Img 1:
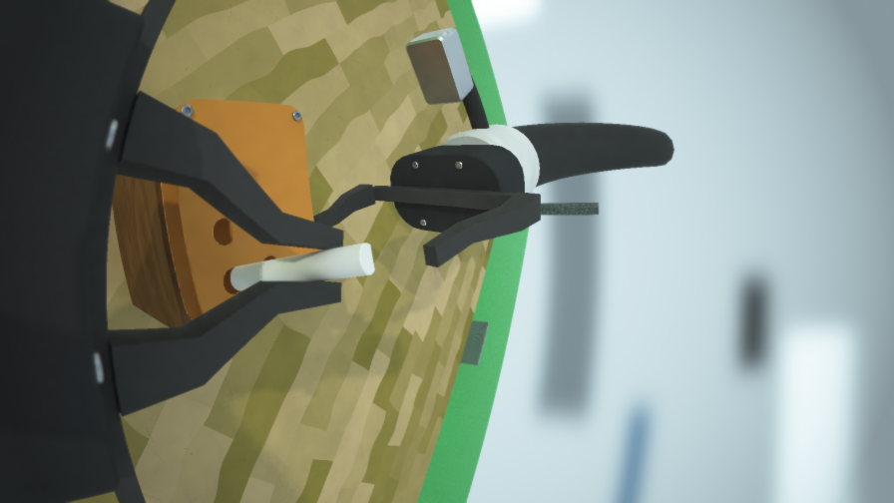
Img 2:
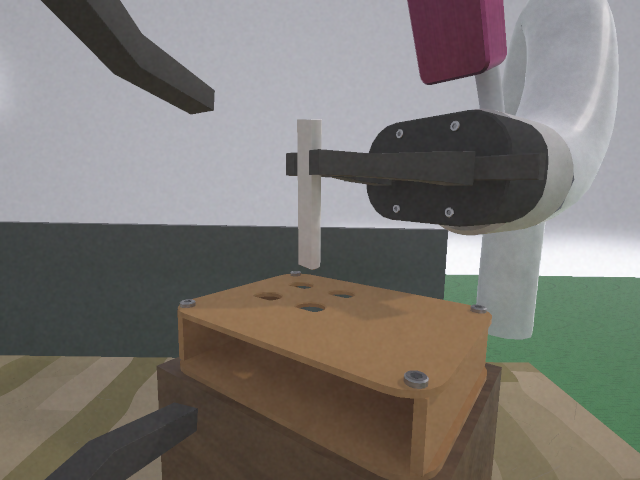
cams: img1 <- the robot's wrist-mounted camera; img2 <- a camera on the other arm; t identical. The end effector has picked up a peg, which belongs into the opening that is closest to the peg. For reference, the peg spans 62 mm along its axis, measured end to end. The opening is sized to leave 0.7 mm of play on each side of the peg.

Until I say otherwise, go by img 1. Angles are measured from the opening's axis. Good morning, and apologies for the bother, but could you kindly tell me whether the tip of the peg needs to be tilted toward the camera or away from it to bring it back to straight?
Away
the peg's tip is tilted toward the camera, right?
yes
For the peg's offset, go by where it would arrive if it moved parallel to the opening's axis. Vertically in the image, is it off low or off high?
High
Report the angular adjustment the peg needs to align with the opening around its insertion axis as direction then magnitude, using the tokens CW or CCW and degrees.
CCW 7
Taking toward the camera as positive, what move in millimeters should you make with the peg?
-3.2 mm
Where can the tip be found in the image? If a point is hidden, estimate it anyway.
(239, 278)
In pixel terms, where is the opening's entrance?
(234, 281)
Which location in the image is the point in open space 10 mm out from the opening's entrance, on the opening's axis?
(246, 283)
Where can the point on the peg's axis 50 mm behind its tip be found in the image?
(337, 263)
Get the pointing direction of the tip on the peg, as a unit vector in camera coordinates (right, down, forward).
[-0.95, 0.14, 0.28]
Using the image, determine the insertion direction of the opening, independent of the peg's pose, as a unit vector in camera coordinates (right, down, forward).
[-0.91, -0.01, 0.41]
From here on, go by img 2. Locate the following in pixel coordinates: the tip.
(309, 265)
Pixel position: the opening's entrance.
(301, 285)
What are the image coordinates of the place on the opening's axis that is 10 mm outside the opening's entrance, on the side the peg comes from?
(301, 263)
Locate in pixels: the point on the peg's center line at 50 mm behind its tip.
(309, 150)
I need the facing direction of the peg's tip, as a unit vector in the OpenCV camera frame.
[-0.01, 0.94, 0.34]
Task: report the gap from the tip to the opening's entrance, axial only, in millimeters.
9.0 mm
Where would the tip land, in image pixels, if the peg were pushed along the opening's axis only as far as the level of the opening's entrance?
(309, 285)
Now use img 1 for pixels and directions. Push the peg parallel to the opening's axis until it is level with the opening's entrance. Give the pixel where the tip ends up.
(228, 277)
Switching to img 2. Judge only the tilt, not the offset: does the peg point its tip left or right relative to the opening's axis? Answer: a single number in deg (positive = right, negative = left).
1
